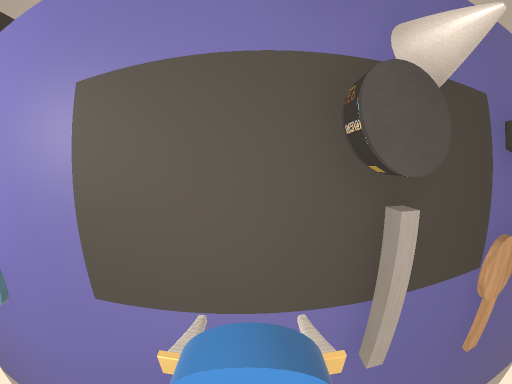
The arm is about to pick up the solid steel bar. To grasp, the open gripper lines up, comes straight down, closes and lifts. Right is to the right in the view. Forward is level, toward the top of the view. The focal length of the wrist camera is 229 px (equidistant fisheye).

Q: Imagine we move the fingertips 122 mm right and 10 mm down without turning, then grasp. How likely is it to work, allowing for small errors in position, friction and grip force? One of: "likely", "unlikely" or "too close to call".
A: likely

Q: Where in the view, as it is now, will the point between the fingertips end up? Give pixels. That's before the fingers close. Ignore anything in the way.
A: [390, 298]

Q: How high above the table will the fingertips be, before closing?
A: 15 mm
